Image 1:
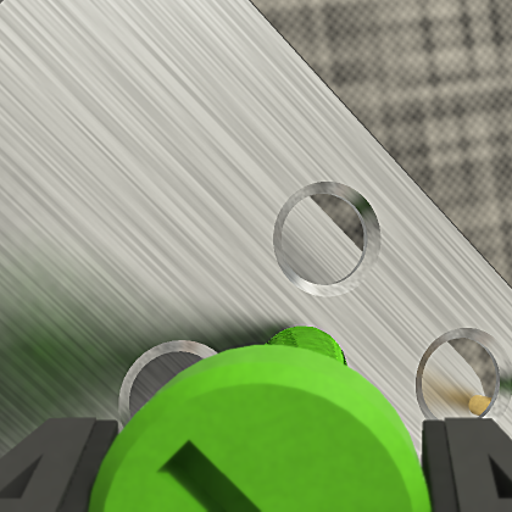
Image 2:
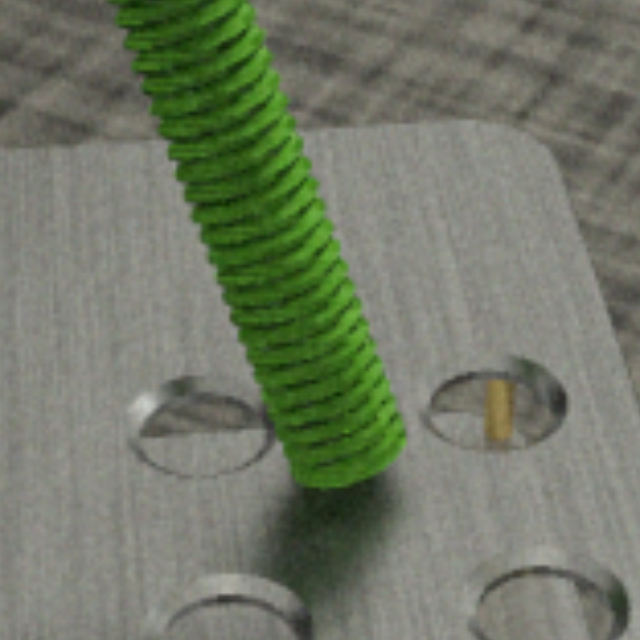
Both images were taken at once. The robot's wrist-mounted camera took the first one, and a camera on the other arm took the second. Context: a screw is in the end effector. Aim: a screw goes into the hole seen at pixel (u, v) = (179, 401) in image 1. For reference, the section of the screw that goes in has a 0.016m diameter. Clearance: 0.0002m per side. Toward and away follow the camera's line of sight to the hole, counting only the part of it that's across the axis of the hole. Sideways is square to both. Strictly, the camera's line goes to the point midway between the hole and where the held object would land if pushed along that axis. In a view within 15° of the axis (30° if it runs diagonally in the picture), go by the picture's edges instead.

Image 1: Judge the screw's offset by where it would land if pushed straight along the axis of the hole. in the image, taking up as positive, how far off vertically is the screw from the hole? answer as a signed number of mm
+13 mm

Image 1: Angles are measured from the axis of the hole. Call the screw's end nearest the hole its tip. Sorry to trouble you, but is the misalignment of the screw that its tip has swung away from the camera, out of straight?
Yes

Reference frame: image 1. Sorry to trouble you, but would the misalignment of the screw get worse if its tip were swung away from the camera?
Yes

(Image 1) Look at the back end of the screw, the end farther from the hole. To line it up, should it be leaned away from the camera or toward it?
Away

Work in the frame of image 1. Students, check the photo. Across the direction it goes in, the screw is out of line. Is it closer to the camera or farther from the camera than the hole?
Farther

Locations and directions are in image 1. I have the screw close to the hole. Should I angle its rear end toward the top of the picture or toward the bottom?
Top
